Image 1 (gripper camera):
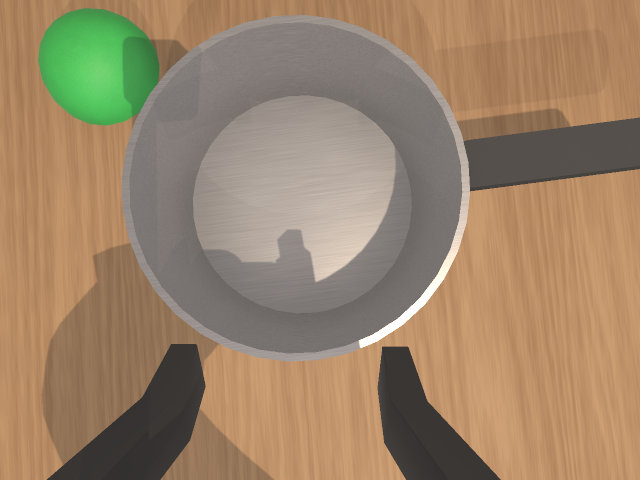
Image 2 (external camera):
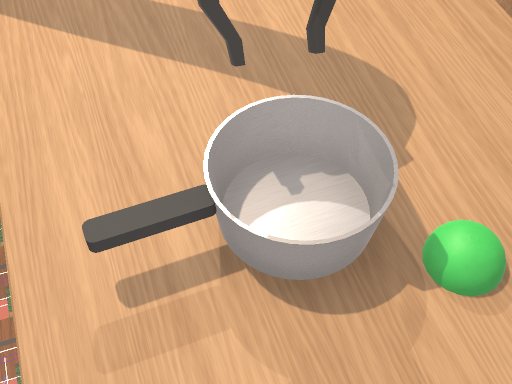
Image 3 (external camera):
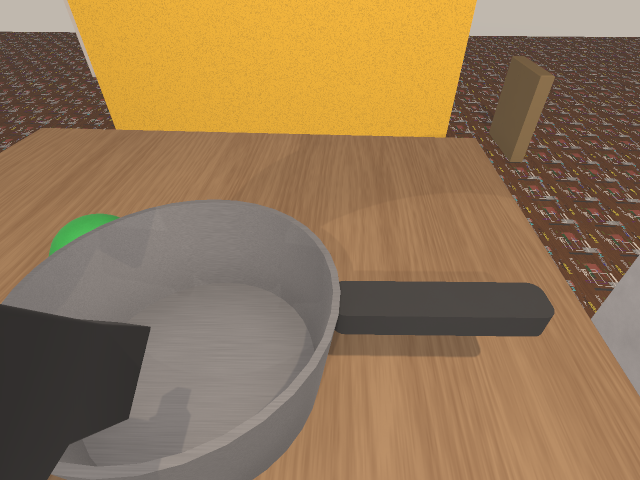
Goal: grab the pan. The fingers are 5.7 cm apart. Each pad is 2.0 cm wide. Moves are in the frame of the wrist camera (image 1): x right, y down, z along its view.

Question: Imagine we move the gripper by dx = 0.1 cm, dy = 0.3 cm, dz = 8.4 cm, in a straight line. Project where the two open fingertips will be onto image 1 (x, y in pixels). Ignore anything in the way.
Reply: (247, 325) and (358, 326)

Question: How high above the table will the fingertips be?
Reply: 3.6 cm

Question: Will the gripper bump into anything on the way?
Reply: Yes.
